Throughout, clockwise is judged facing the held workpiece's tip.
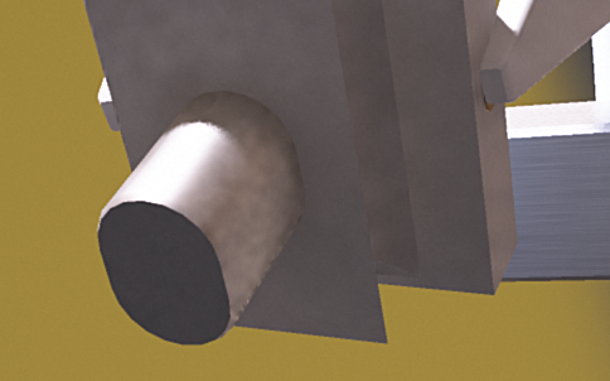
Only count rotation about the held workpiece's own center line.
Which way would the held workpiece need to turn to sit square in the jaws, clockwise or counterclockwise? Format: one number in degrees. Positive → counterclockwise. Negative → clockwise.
7

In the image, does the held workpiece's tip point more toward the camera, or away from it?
Toward

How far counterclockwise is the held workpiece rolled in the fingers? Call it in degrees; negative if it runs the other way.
-7
